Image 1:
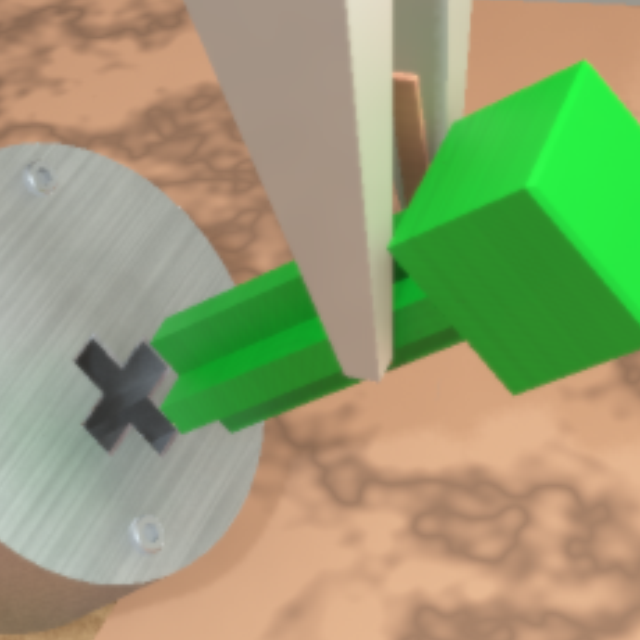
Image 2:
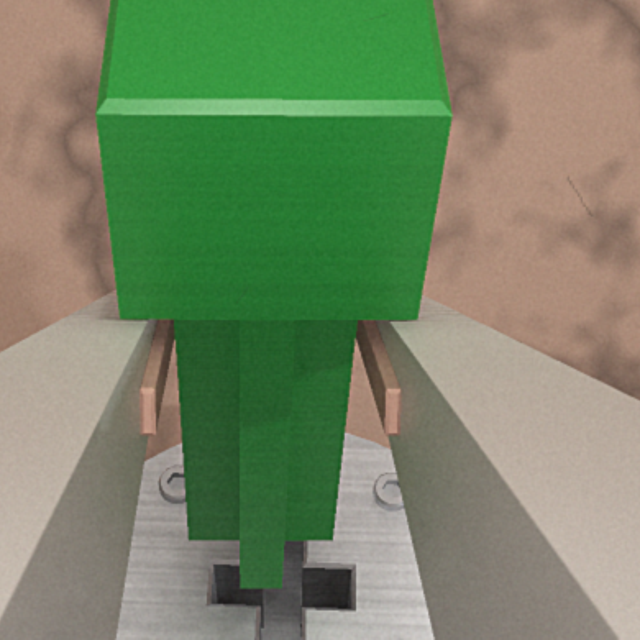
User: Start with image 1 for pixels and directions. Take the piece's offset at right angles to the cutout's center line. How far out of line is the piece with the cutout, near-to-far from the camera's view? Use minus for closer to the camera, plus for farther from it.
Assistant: +5.2 mm
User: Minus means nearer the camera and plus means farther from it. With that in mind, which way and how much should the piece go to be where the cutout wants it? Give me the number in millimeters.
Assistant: -5.2 mm
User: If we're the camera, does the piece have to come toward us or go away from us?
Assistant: toward us
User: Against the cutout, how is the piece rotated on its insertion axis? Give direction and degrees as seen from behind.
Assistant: Anticlockwise 3°
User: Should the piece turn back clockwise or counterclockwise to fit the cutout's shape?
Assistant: clockwise
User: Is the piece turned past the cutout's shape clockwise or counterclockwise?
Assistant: counterclockwise
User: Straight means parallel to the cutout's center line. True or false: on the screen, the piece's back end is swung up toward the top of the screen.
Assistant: False
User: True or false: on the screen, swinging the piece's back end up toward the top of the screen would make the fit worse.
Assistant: False
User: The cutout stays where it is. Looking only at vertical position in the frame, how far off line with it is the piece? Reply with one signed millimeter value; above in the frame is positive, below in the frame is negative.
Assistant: -3.3 mm
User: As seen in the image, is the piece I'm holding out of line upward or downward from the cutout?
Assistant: downward
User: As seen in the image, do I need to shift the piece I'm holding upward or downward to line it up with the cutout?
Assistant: upward
